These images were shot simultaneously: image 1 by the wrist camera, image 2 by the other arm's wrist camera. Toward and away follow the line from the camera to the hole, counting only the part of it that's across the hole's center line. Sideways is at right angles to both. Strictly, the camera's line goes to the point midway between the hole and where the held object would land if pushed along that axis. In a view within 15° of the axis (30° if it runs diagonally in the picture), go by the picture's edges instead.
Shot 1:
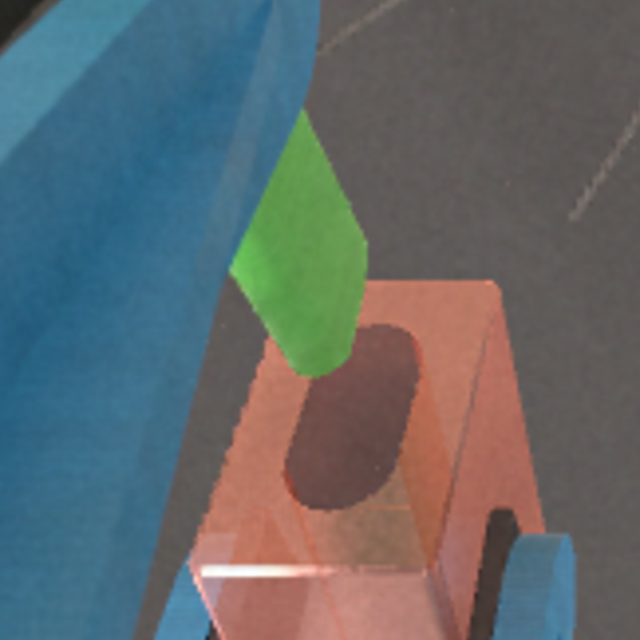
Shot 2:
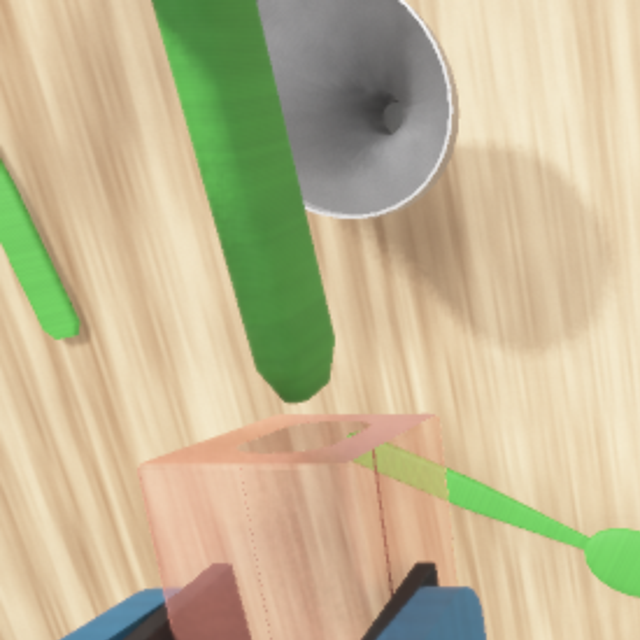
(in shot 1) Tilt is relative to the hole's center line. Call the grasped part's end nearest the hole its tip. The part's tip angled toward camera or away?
away

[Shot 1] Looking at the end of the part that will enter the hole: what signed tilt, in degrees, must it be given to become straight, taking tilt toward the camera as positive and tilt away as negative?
10°

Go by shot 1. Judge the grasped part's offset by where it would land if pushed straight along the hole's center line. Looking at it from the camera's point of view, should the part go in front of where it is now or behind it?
front

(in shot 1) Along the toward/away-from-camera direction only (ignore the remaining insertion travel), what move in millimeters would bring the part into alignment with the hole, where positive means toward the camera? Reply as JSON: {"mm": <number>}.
{"mm": 6}

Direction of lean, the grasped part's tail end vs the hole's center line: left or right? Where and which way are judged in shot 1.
left

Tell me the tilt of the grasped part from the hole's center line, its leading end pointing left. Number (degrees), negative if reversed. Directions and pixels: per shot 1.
-6
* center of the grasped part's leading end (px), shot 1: (341, 323)
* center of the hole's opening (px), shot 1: (355, 412)
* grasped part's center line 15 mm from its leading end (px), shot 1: (294, 237)
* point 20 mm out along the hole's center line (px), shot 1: (308, 252)
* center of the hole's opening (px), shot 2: (307, 435)
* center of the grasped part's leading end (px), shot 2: (307, 390)
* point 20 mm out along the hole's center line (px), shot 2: (274, 219)
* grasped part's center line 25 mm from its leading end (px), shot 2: (238, 123)
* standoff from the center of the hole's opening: 4 mm
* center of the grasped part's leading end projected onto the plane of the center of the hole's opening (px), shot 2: (312, 425)
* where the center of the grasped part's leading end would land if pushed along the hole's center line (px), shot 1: (348, 350)

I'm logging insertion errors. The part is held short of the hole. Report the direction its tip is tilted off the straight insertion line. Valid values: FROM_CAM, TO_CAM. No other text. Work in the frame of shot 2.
FROM_CAM

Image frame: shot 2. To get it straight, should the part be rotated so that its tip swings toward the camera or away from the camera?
Toward the camera
